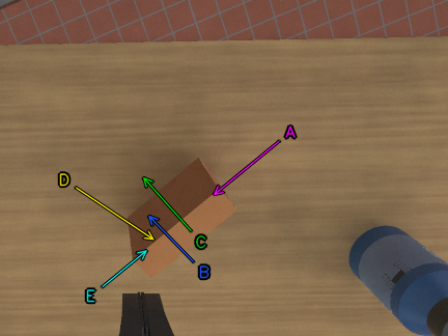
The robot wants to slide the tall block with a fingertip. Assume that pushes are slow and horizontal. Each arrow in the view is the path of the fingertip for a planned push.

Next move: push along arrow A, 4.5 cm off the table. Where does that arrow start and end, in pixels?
From (279, 141) to (214, 194)

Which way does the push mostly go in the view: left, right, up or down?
left

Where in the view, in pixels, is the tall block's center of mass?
(176, 214)

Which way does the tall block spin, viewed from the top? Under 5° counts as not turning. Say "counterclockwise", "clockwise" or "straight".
straight
